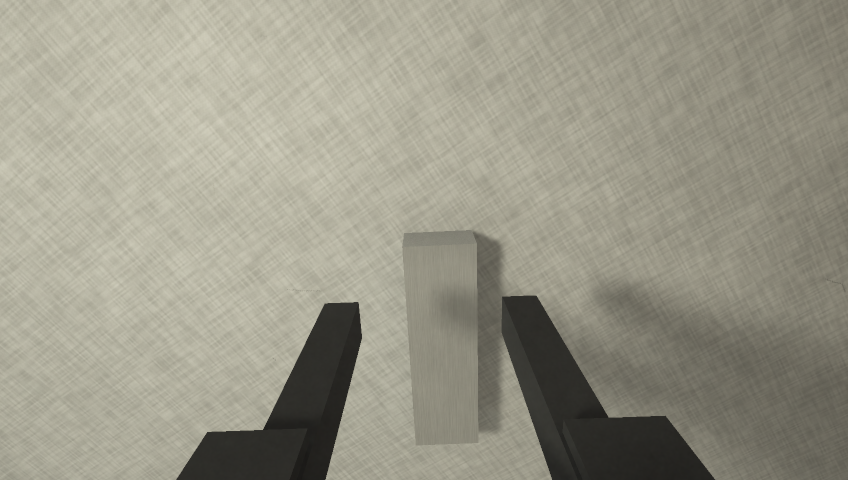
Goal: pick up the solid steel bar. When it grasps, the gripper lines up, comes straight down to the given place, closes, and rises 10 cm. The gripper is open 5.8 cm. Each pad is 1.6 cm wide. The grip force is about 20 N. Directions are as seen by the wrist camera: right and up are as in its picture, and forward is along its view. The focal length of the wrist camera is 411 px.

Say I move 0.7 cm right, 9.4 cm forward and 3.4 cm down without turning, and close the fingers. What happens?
It's held firmly, and lifts cleanly.

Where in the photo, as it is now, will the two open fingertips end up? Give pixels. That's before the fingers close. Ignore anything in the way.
(394, 343) and (484, 340)

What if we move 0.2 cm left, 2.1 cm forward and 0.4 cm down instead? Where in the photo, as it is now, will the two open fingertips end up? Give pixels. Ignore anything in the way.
(364, 318) and (489, 313)

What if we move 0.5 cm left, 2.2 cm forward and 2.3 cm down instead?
(356, 358) and (480, 353)

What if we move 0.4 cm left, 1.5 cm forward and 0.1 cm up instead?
(357, 310) and (485, 305)

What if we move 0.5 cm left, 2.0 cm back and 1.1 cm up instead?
(339, 298) and (498, 292)
